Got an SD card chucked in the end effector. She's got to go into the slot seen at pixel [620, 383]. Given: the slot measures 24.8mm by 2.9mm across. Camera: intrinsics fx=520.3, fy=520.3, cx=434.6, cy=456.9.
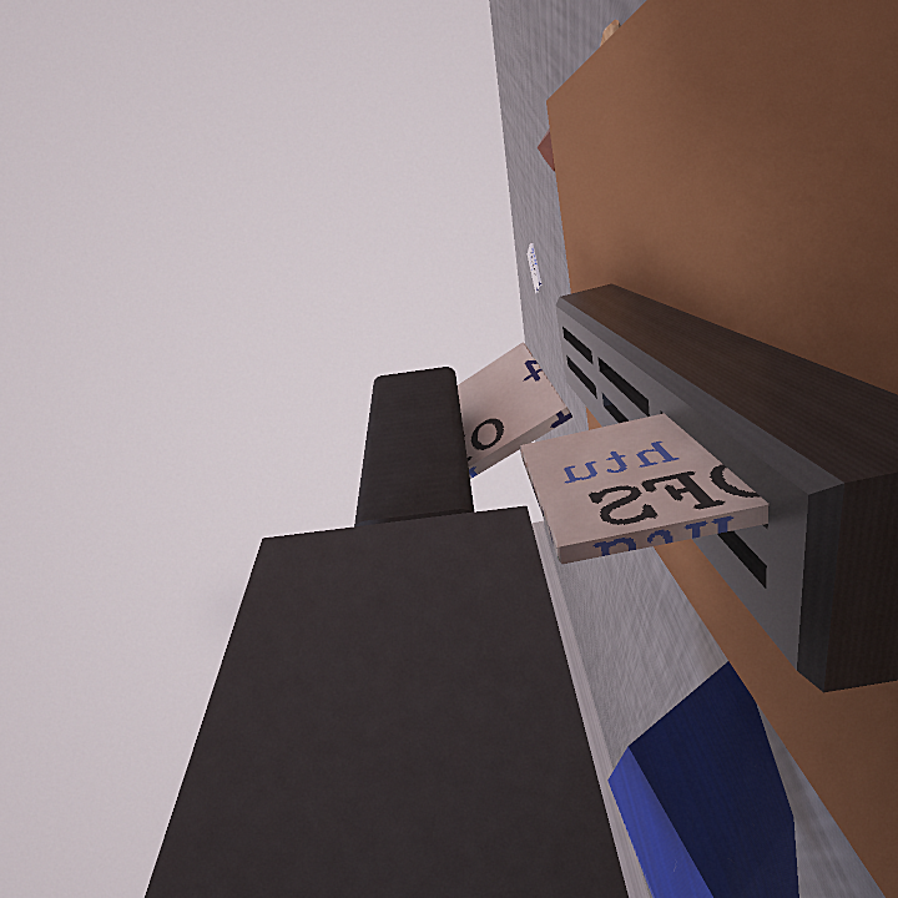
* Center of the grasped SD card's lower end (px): (545, 375)
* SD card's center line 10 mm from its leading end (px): (492, 408)
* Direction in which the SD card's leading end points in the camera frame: [0.82, -0.52, -0.24]
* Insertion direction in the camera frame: [0.97, -0.22, -0.10]
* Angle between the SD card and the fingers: 85°
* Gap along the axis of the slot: 12 mm
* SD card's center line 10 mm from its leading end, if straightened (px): (484, 389)
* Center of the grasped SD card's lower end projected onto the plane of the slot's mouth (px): (620, 357)

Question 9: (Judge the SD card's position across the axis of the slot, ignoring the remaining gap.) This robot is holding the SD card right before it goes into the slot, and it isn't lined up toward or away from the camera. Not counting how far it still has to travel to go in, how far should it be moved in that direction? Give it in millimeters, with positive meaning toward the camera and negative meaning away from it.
-3 mm

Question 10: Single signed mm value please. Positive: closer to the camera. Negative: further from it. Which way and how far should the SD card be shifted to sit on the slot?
-3

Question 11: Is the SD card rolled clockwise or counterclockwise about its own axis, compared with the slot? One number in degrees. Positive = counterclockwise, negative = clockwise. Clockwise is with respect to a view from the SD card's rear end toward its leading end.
-11

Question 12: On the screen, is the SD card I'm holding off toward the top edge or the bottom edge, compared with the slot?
top

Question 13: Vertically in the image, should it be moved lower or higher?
Lower

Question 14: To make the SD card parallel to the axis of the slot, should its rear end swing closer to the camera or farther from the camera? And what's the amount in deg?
7° closer

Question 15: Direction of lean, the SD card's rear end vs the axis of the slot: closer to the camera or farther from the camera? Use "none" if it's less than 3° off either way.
Farther
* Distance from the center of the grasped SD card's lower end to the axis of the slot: 5 mm
